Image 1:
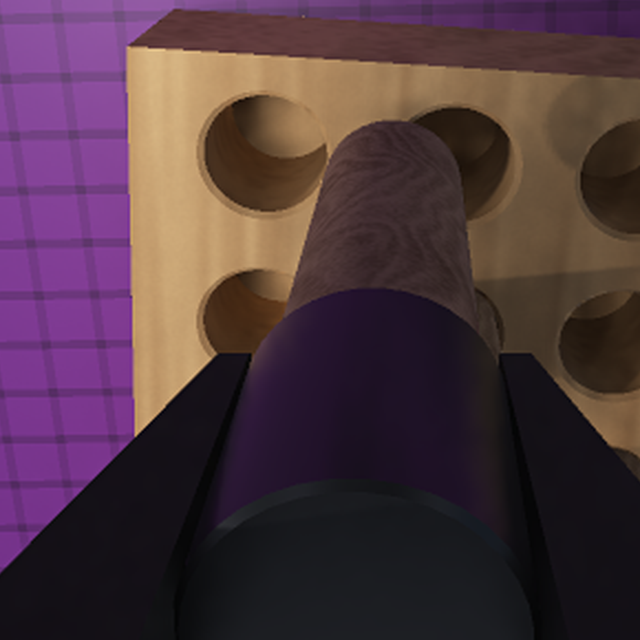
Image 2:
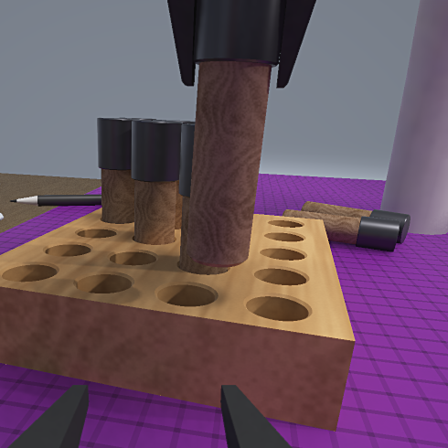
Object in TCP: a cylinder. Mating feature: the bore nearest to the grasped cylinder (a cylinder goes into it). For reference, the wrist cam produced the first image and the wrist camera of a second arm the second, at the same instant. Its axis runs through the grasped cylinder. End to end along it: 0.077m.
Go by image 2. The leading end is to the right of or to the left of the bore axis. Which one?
Right
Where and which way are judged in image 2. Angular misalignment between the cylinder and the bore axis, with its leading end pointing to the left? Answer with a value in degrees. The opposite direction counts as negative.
1
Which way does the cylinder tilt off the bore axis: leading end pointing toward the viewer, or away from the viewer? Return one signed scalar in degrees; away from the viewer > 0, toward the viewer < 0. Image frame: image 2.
1
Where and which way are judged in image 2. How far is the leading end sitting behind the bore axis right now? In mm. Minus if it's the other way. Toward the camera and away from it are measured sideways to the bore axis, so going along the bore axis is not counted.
-4.2
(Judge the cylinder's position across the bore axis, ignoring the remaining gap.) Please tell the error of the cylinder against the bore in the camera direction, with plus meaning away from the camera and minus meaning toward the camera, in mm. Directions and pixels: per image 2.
-4.2 mm
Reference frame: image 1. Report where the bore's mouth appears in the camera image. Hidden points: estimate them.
[454, 168]
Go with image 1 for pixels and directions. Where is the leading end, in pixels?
[392, 181]
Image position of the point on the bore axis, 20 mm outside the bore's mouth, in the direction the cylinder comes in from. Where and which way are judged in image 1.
[462, 221]
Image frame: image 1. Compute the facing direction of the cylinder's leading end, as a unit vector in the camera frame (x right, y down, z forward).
[0.02, -0.27, 0.96]
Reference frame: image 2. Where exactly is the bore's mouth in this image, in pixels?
[186, 293]
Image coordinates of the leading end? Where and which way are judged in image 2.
[216, 258]
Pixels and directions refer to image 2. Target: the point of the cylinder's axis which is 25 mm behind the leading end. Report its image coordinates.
[224, 175]
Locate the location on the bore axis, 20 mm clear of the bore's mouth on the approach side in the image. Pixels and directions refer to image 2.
[189, 234]
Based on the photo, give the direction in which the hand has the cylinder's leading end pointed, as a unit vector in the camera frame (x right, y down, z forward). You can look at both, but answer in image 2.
[-0.04, 0.93, 0.37]
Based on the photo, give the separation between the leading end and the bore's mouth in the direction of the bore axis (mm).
14.1
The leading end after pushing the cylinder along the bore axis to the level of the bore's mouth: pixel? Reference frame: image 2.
[213, 300]
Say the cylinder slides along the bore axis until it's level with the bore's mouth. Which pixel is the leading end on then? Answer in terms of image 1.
[393, 148]
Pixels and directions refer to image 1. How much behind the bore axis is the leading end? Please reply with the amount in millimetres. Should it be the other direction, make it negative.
-3.8
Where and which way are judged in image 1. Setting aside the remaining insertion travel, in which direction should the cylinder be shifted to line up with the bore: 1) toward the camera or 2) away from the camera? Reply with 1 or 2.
2
